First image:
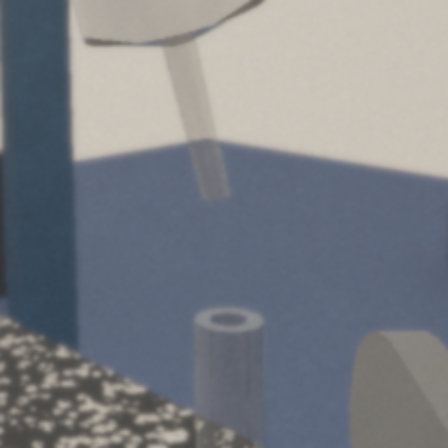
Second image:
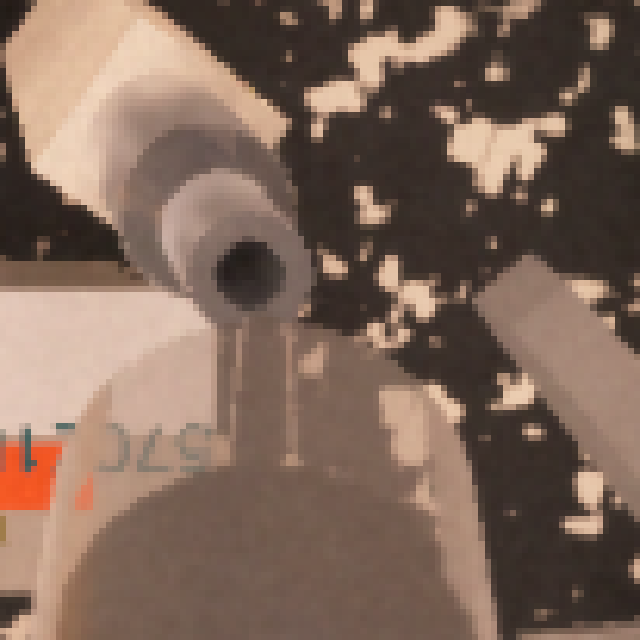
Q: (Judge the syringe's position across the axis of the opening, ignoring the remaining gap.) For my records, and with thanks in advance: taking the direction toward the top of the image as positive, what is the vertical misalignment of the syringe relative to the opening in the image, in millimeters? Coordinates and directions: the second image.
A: -1.1 mm
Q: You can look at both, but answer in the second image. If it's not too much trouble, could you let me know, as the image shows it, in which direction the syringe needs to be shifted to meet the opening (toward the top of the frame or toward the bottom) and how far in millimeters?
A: Toward the top of the frame, 1.1 mm
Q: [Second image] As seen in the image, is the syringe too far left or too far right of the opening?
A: Too far left
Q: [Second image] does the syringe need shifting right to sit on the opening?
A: yes
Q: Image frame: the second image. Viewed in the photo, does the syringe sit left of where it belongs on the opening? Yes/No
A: Yes
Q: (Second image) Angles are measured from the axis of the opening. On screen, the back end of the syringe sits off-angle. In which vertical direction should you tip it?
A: Up
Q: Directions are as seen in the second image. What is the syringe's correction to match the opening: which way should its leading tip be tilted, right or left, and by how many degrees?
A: Left, 7 degrees
